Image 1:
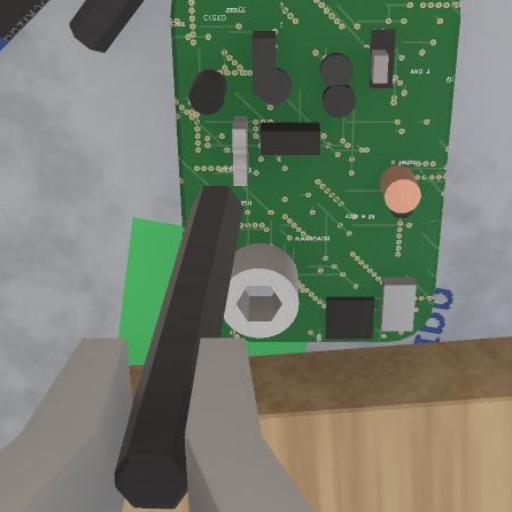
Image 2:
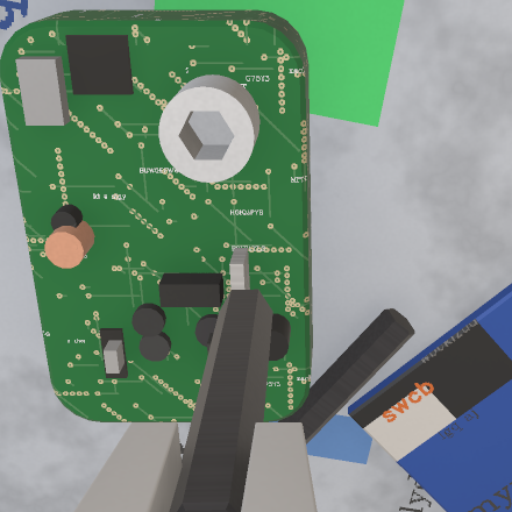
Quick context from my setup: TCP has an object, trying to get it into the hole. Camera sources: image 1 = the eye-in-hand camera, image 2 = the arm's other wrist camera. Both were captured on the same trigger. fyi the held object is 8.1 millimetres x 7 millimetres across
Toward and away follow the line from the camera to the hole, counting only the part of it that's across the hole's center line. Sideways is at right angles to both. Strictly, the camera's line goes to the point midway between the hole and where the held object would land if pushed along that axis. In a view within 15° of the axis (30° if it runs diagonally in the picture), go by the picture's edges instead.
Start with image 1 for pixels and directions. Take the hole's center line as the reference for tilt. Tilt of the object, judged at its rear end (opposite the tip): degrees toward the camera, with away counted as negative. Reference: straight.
-4.4°
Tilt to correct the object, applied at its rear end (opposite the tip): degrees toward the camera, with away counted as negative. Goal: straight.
4.4°
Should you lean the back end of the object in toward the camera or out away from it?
toward
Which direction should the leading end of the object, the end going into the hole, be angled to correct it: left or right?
left
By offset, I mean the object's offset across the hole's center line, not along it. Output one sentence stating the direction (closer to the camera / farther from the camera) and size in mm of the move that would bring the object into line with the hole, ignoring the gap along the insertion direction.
Move it 23.0 mm farther from the camera.
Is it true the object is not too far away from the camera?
Yes
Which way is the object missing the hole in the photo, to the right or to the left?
It's missing it to the left.
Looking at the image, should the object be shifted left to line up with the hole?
No
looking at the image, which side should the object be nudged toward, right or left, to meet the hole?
right
